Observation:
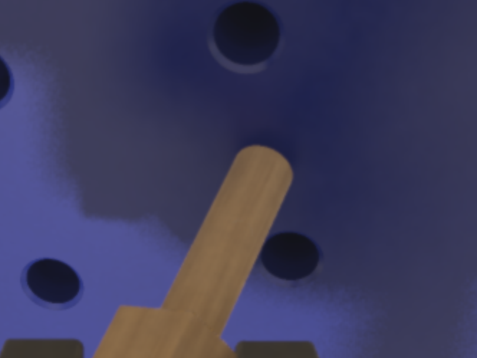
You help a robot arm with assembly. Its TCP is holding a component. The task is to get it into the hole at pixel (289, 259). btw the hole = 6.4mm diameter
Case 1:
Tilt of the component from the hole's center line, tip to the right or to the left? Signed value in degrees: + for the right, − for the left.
+12
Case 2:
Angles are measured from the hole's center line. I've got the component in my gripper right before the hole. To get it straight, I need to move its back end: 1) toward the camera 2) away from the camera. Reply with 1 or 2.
1
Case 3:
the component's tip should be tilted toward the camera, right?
no
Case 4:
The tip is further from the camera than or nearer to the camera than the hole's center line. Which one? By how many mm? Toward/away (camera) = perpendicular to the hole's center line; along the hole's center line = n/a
nearer, 11.4 mm
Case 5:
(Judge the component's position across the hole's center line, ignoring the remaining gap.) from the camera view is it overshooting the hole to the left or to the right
to the left
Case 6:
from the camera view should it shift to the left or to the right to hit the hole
to the right
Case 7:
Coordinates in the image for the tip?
(263,169)
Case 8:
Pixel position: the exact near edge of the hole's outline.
(293,235)
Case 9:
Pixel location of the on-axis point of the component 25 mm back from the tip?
(176,350)
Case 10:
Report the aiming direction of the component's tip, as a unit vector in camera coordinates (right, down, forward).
[0.37, -0.77, 0.52]
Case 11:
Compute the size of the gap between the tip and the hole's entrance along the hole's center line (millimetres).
1.1 mm
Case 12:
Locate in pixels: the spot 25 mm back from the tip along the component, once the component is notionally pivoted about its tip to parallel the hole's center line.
(236,319)
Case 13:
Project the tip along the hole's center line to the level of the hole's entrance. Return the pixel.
(264,164)
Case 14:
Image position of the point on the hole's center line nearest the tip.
(288,265)
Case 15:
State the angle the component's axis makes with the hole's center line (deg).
18°
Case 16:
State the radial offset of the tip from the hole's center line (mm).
12.1 mm
